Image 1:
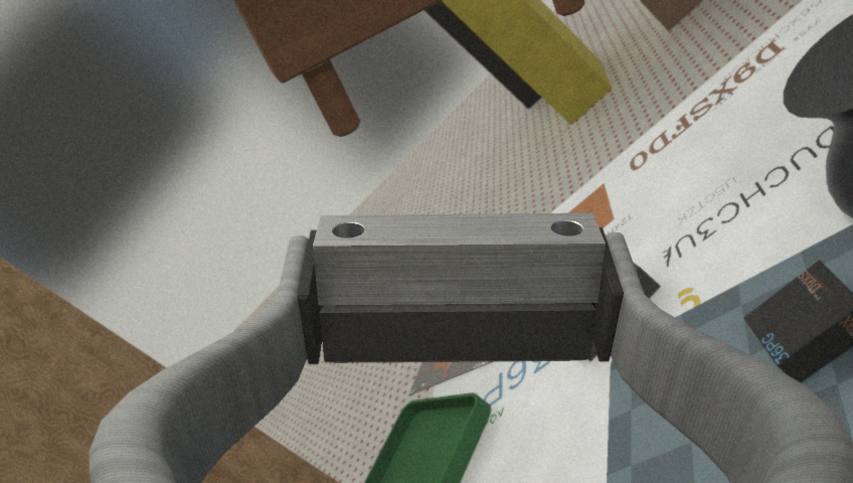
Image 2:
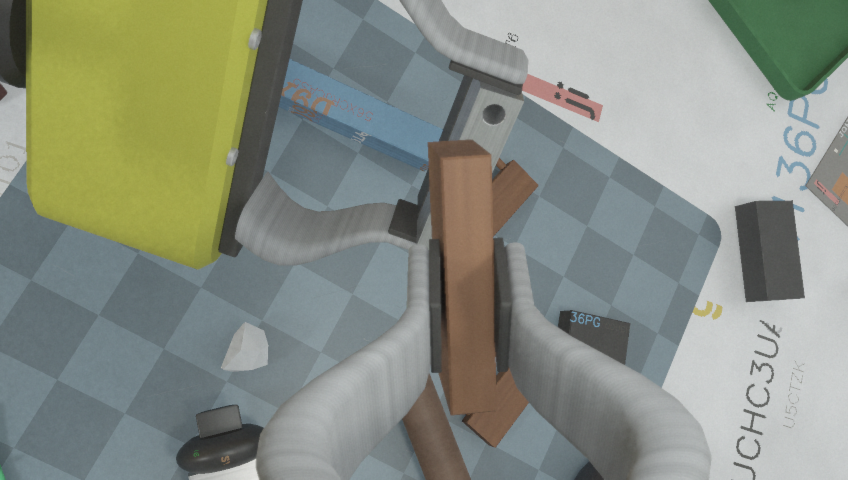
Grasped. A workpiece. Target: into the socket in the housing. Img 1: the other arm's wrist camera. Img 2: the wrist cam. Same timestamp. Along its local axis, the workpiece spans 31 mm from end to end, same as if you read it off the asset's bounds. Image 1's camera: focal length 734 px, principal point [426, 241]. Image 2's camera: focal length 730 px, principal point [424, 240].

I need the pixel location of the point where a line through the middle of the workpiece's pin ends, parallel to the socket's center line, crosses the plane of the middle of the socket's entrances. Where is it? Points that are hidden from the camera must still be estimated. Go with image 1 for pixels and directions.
[459, 246]
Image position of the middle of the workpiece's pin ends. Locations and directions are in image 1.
[462, 69]
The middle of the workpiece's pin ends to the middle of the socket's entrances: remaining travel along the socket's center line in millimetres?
30 mm
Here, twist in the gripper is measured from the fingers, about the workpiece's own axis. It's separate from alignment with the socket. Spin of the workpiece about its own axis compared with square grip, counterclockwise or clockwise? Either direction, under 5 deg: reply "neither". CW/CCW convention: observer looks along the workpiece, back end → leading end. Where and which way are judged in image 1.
neither
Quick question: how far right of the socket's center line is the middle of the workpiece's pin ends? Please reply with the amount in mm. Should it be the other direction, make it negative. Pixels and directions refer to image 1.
0
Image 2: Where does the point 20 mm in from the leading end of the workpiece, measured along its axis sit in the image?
[460, 272]
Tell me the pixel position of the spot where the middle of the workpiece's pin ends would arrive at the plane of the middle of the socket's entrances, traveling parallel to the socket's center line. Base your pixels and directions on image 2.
[444, 172]
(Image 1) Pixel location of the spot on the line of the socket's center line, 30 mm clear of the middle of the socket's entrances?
[460, 61]
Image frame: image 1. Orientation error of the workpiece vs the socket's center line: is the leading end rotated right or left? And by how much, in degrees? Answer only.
22.3 deg right
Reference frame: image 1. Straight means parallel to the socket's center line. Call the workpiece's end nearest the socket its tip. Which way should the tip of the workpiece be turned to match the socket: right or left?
Left
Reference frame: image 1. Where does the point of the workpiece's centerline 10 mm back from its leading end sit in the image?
[436, 6]
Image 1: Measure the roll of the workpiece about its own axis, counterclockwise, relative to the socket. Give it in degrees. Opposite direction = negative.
19.6
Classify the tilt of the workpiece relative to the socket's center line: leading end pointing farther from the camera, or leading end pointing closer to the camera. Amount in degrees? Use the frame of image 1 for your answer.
1.4 deg farther
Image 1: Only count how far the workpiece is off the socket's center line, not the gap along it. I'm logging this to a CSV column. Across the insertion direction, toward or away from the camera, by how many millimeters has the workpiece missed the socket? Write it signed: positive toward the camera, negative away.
6
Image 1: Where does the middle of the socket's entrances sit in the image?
[457, 228]
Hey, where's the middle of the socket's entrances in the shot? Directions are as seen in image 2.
[466, 178]
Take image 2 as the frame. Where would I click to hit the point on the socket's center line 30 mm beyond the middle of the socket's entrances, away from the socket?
[472, 250]
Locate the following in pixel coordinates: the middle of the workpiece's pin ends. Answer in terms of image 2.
[446, 244]
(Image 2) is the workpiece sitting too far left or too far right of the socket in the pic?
too far left
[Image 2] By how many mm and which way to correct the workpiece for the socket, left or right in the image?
6 mm right
